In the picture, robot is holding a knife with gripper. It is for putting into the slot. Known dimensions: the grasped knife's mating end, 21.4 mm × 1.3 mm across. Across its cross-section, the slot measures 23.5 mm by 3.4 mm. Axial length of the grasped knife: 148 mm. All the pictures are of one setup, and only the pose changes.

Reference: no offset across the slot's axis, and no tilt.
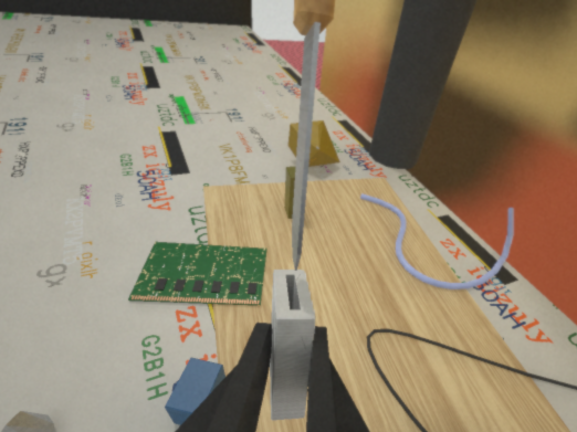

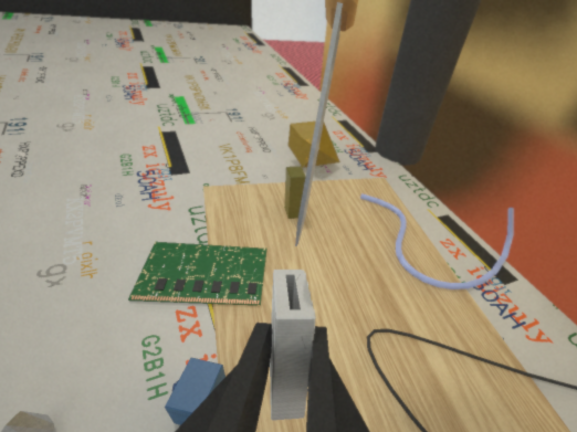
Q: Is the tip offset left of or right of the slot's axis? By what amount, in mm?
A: right, 0.6 mm
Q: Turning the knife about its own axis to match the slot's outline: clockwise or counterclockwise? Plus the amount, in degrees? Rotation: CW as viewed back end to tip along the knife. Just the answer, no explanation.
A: counterclockwise, 11 degrees
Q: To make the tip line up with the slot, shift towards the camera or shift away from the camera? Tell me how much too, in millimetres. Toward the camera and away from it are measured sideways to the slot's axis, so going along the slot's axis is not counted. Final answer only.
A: towards, 3.5 mm
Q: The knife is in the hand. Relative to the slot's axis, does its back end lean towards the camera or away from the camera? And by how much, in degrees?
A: away, 7 degrees
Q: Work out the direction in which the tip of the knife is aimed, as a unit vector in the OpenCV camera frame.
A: [-0.21, 0.93, 0.30]

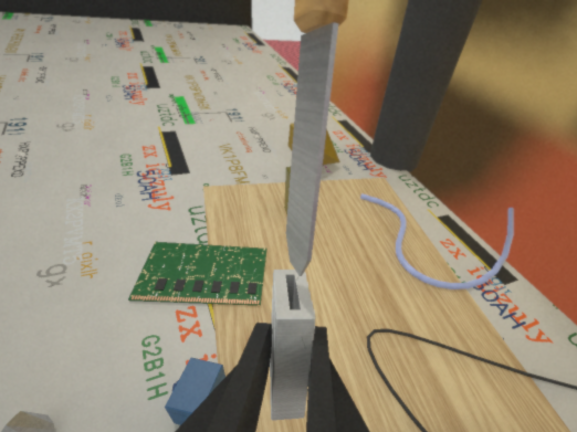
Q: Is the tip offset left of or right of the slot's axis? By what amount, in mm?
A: right, 0.4 mm
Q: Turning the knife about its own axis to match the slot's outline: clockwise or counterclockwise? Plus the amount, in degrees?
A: clockwise, 13 degrees
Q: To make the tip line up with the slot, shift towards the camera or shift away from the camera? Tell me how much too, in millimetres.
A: away, 3.6 mm
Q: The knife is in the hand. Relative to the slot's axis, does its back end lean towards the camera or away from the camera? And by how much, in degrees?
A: 0 degrees
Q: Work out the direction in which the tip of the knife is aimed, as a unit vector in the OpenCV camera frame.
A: [-0.13, 0.89, 0.43]

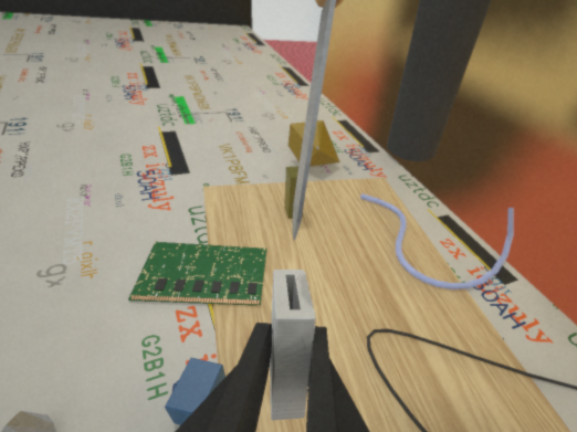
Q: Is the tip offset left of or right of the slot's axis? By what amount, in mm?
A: left, 1.0 mm
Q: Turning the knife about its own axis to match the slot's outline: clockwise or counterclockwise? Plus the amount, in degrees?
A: counterclockwise, 2 degrees
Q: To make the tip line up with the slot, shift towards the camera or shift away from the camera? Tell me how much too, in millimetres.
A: towards, 5.5 mm
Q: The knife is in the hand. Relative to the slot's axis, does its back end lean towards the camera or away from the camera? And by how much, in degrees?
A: away, 1 degree
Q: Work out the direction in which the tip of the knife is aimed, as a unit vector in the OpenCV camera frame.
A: [-0.19, 0.89, 0.41]

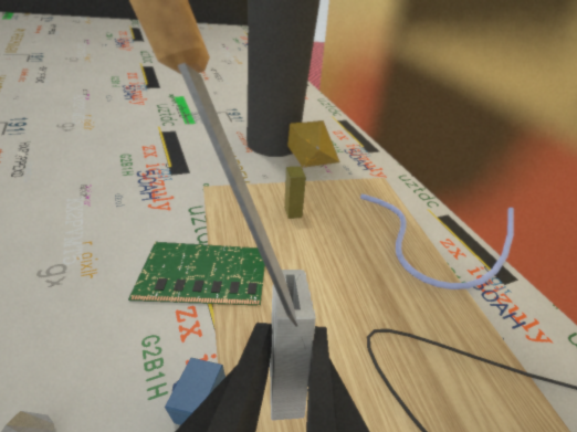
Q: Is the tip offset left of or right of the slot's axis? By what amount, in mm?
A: right, 1.3 mm
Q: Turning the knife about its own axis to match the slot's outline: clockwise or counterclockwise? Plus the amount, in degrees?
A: clockwise, 3 degrees
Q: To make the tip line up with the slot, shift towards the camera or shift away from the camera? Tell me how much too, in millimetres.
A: away, 18.5 mm
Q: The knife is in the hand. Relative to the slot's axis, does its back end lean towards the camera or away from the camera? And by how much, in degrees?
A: towards, 2 degrees
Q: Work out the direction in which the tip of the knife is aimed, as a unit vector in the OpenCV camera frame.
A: [0.27, 0.84, 0.47]

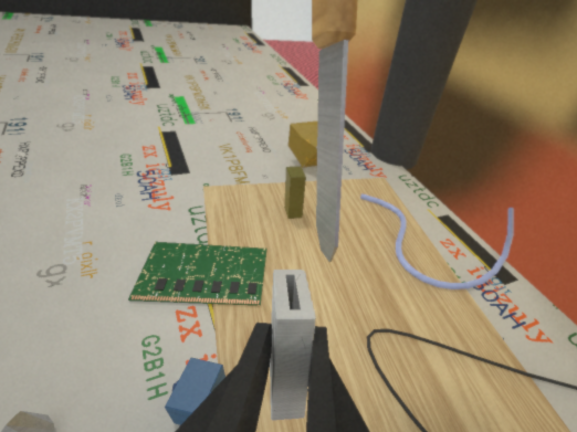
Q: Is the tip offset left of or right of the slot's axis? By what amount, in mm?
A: right, 10.5 mm
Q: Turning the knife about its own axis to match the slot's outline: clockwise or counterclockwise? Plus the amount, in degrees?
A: clockwise, 8 degrees
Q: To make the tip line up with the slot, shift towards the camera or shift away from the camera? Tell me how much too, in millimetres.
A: towards, 10.3 mm
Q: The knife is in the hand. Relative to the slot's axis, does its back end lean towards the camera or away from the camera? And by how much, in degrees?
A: towards, 1 degree
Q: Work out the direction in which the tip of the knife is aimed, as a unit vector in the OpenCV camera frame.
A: [-0.03, 0.90, 0.44]

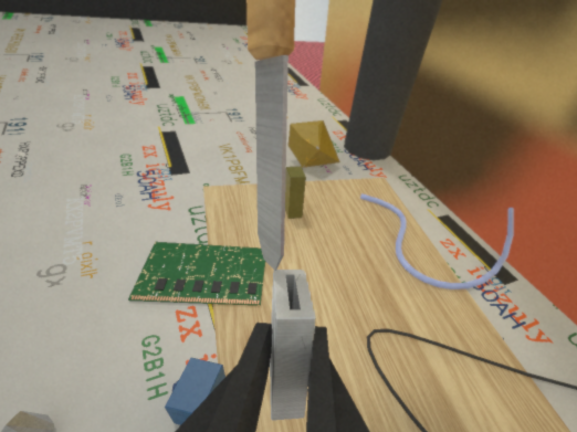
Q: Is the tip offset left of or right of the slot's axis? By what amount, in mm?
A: left, 8.3 mm
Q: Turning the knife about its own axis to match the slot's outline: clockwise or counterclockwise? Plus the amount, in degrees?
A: clockwise, 21 degrees
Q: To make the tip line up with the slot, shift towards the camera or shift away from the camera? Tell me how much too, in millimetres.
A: towards, 10.0 mm
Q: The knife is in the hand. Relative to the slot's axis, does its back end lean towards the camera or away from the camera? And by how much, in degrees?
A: away, 1 degree
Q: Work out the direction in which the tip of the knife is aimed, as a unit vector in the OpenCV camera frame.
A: [-0.08, 0.90, 0.42]

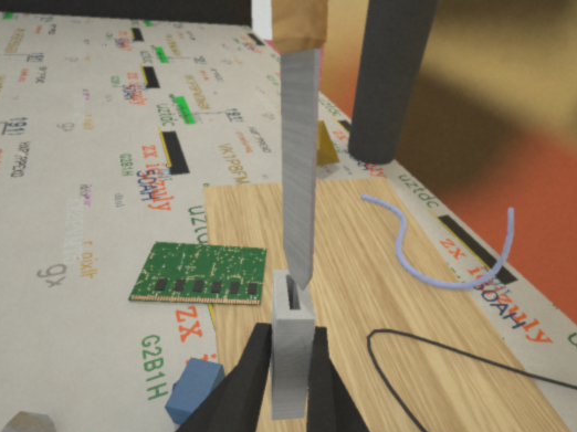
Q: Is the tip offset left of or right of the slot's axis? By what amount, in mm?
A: right, 1.2 mm
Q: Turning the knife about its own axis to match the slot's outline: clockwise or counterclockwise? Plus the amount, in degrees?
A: clockwise, 17 degrees
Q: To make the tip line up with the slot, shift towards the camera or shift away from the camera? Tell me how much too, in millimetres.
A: away, 3.6 mm
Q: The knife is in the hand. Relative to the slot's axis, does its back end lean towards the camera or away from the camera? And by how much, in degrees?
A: towards, 2 degrees
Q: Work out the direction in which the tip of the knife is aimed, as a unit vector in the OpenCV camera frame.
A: [-0.05, 0.88, 0.47]
